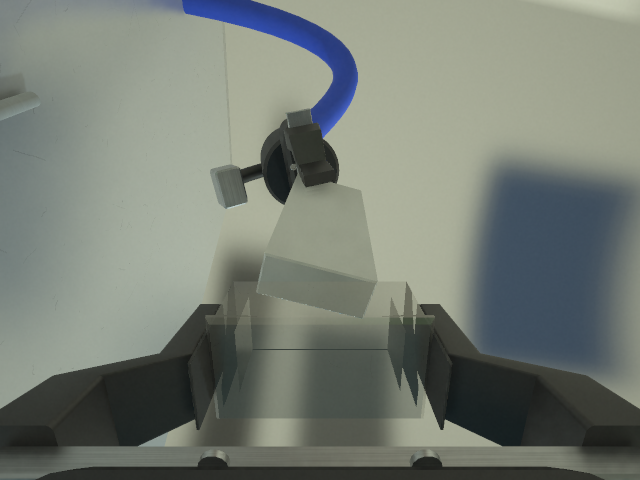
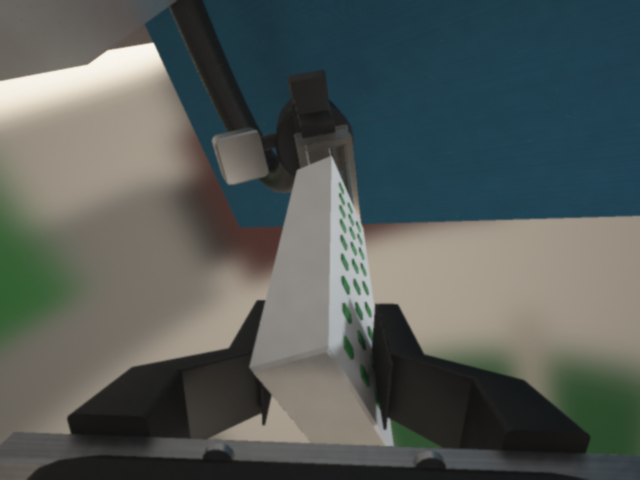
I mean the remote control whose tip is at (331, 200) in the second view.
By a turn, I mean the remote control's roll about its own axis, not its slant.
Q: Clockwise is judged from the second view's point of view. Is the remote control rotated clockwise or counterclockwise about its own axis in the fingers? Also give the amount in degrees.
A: 24° counterclockwise

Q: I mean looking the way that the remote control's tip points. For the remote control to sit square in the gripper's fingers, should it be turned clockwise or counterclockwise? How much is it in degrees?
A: 24° clockwise

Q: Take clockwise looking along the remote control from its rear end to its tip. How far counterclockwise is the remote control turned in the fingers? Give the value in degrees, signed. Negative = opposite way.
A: 24

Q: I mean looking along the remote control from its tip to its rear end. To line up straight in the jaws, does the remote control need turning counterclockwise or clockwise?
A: Counterclockwise
